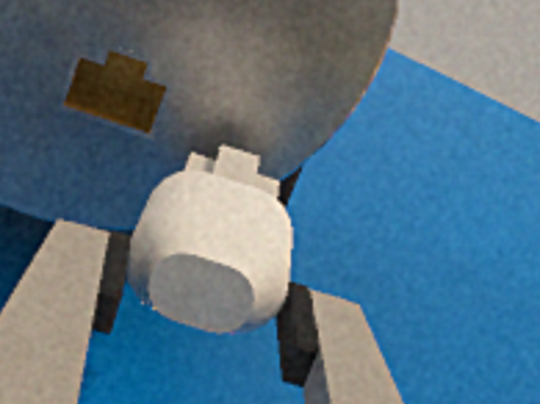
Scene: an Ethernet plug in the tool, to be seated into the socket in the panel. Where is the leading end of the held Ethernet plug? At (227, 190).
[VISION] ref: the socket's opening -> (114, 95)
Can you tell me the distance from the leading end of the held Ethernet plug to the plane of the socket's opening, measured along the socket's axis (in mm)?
6.9 mm

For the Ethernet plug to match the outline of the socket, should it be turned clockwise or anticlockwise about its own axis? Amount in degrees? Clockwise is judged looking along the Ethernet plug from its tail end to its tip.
Clockwise, 3°

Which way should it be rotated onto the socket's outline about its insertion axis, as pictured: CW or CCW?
CW

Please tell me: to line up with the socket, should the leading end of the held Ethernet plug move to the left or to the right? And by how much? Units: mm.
Left, 15.5 mm

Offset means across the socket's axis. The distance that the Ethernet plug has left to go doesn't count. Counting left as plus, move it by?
15.5 mm

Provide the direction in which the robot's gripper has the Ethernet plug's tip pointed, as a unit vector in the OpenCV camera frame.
[0.09, -0.41, 0.91]

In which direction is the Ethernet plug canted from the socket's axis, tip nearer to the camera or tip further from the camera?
Further

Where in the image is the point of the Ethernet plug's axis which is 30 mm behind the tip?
(207, 270)

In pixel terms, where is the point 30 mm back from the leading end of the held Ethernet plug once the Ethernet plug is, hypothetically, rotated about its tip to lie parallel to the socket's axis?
(230, 289)

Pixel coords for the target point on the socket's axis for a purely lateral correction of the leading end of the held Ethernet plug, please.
(110, 111)

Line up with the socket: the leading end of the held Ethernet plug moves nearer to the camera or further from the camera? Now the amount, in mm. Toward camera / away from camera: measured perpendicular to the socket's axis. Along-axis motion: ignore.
Nearer, 8.9 mm

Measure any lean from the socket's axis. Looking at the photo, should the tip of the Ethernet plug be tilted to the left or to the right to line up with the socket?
To the left.

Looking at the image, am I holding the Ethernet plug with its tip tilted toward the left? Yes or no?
No
